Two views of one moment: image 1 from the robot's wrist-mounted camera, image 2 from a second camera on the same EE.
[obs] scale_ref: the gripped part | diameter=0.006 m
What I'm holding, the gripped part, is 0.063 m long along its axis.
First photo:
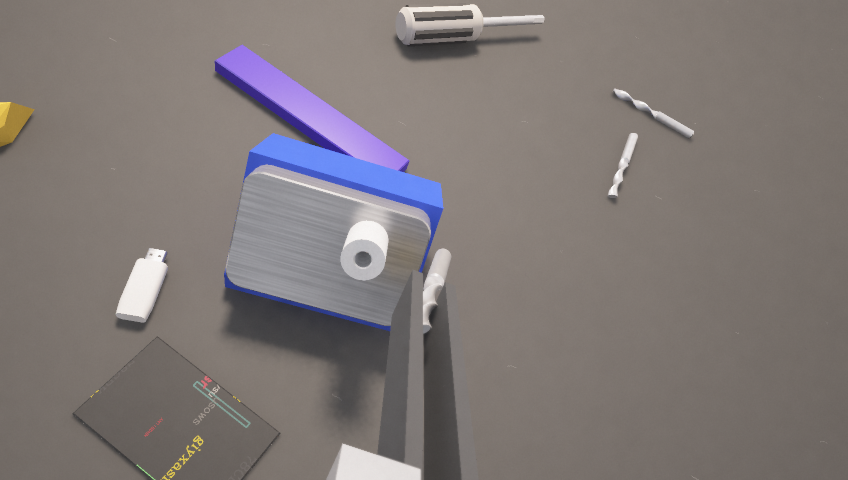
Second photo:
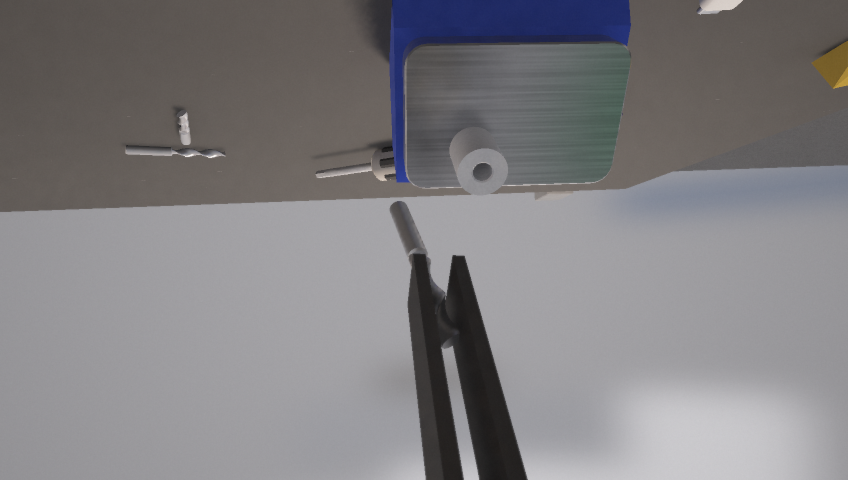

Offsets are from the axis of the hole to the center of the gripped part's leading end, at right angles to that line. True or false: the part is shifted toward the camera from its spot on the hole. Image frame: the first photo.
True
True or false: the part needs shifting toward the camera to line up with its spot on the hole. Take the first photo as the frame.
False
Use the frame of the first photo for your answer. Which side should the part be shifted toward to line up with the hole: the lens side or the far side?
the far side
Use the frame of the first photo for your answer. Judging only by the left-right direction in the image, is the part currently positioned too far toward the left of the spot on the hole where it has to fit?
No
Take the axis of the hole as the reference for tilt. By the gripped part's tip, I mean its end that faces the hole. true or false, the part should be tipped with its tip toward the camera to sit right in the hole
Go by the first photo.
true
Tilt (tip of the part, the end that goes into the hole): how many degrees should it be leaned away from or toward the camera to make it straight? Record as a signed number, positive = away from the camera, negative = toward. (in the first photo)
-5°
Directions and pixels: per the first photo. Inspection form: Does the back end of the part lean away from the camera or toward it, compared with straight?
The back end leans 5° toward the camera.
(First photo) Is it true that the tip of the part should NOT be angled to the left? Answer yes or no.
no
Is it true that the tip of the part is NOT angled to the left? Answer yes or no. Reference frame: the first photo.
yes
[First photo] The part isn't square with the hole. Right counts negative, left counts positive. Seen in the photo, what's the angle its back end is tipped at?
8°
